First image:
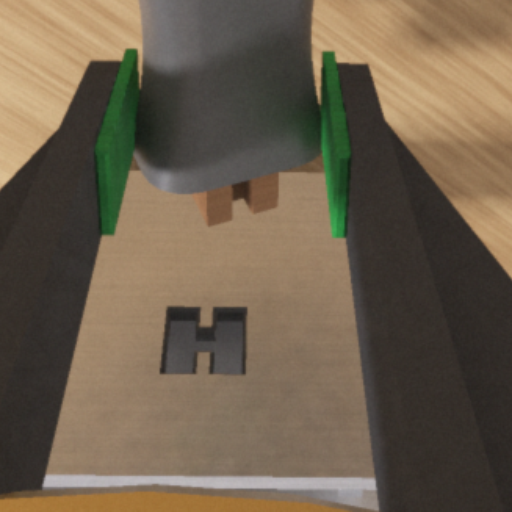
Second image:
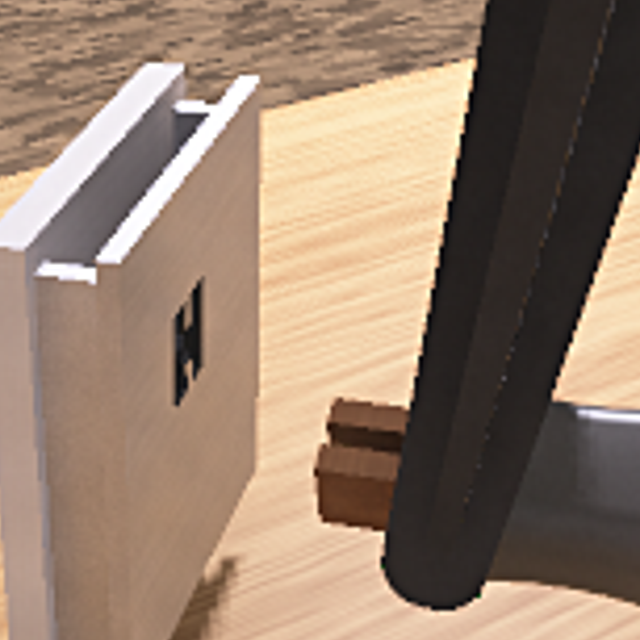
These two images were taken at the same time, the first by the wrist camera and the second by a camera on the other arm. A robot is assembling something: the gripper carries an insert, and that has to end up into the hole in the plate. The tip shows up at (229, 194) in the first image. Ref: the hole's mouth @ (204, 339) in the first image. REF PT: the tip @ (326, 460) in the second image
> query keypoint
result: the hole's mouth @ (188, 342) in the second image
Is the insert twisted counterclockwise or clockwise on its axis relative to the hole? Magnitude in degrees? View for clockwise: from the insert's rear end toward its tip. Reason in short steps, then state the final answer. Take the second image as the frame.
Across its tip, its midline runs from (316, 494) to (335, 426)
Matched to the hole, that would run from (316, 481) to (335, 439)
So it's rolled about 22° counterclockwise
Answer: Counterclockwise, 22 degrees
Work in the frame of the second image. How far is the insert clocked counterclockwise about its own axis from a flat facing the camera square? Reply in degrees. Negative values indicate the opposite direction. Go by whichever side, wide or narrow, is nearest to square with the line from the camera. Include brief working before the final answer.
Across its tip, its midline runs from (316, 494) to (335, 426)
Square to the camera, that would run from (320, 502) to (332, 417)
So it's rolled about 36° clockwise
Answer: -36
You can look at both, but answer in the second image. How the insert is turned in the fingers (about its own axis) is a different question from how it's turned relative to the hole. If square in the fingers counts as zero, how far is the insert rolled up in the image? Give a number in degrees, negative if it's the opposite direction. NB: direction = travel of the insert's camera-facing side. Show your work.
Across its tip, its midline runs from (316, 494) to (335, 426)
Square in the fingers, that would run from (316, 481) to (335, 439)
So it's rolled about 22° down in the image
Answer: -22
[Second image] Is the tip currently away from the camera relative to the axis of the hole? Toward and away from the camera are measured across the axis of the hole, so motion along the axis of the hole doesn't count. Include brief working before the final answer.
The second image: tip at (326, 460), hole at (188, 342)
The first image: tip at (229, 194), hole at (204, 339)
Let g be the gap along the axis, d the offset away from the second image's camera, and s the offset downward in the second image
s ≈ 11.3 mm
In the second image it looks 17.6 mm out along the axis: 0.97 g + 0.26 d - 0.01 s = 17.6
In the first image it looks 4.2 mm across the axis (right is positive): -0.82 d + 0.57 s = 4.2
Solving: g = 17.5 mm, d = 2.7 mm
Answer: Yes
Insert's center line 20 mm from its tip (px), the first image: (228, 80)
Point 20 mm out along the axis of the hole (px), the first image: (201, 238)
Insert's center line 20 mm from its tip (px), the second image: (496, 484)
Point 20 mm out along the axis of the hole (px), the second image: (356, 365)
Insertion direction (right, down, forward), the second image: [-0.97, -0.15, 0.21]
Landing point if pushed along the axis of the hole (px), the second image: (181, 439)
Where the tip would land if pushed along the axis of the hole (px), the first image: (230, 280)
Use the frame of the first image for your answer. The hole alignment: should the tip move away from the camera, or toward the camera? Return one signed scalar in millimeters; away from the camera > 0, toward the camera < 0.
-11.0
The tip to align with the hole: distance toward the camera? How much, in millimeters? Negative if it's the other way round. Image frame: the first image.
11.0
